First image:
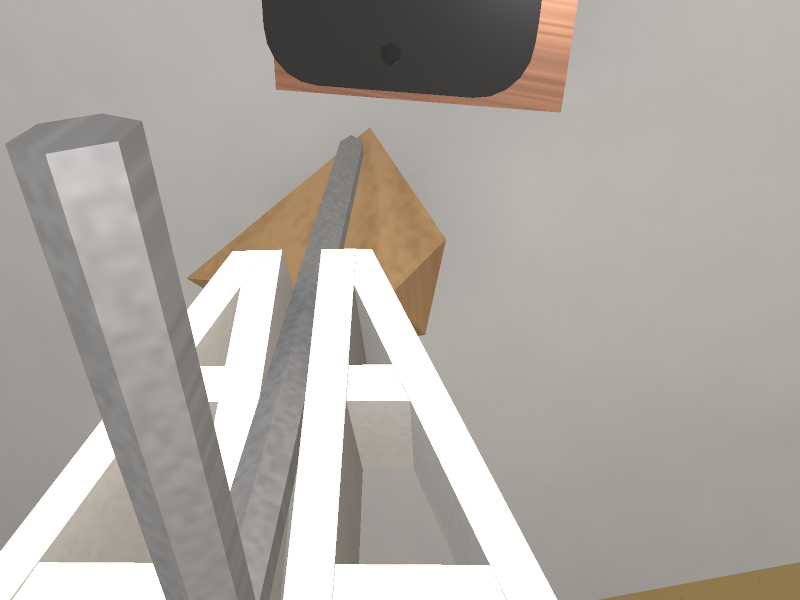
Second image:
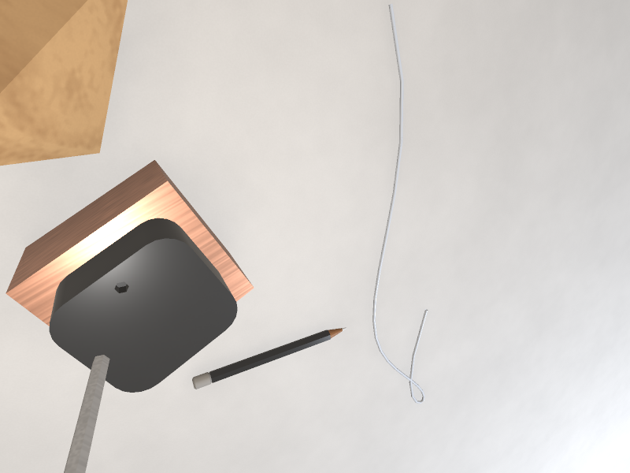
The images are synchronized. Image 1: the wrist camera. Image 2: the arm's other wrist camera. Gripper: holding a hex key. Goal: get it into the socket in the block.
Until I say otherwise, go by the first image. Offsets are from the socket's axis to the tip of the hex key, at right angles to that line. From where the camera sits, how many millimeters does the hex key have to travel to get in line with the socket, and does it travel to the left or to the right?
3.6 mm, to the left
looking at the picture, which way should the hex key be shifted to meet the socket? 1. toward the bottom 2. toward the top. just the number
2
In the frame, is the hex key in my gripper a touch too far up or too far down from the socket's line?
down
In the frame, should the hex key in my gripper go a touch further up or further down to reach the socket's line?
up
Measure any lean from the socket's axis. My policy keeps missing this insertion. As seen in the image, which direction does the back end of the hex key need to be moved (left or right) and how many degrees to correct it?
Left, 10 degrees
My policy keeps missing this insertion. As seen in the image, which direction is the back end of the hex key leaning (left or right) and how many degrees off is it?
Right, 10 degrees
